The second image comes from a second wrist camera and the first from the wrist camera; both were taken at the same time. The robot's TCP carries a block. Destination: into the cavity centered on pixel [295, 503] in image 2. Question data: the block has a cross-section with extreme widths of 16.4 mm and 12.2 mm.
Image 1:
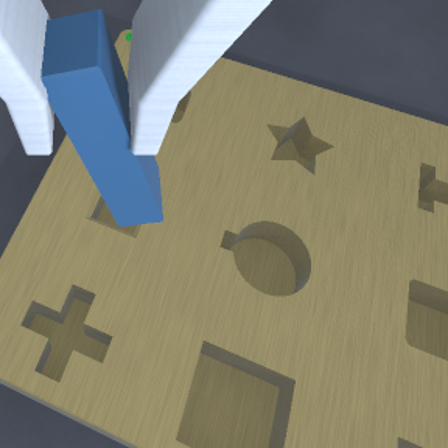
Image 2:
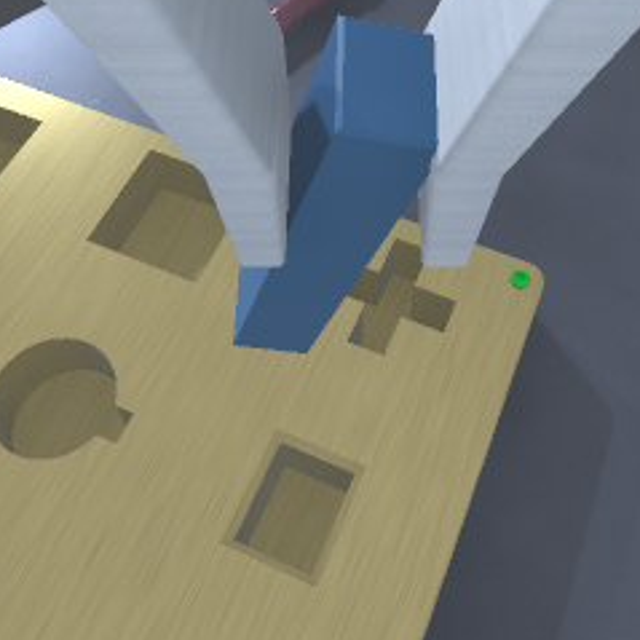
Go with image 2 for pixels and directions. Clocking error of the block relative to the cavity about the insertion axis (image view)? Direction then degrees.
CCW 23 deg

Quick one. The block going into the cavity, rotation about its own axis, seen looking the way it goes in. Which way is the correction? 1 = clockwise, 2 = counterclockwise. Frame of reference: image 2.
1

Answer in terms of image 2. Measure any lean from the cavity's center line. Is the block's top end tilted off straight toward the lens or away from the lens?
Toward the lens, 7 degrees.

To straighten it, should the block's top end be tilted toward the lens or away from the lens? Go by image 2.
Away from the lens, 7 degrees.

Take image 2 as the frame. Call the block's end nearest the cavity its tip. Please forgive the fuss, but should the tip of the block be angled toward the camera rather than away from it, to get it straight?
Yes

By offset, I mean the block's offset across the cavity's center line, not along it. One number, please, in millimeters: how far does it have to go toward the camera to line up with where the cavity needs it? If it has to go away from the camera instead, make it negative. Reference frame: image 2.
+20.2 mm

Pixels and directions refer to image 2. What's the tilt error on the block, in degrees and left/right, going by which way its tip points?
15° left

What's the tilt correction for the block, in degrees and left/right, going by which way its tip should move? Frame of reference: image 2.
15° right
